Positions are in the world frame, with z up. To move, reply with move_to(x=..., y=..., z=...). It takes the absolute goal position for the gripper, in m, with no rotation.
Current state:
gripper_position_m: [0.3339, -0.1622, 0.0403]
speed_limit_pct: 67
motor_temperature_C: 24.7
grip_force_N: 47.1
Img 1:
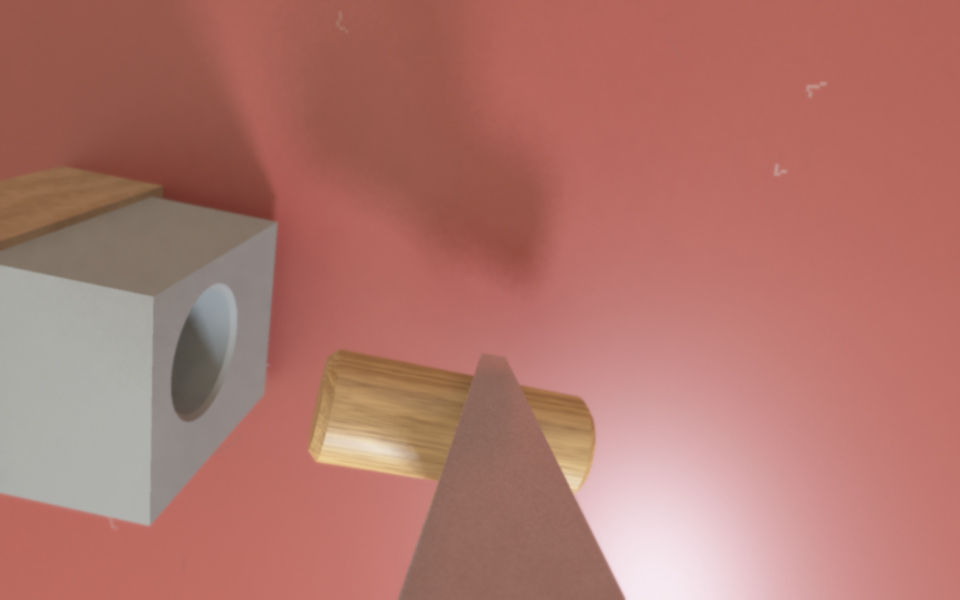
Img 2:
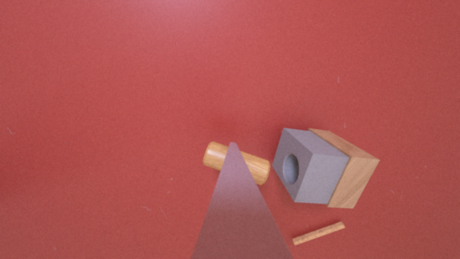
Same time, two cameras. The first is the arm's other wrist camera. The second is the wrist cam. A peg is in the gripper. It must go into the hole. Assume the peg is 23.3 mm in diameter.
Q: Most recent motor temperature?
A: 24.7 C
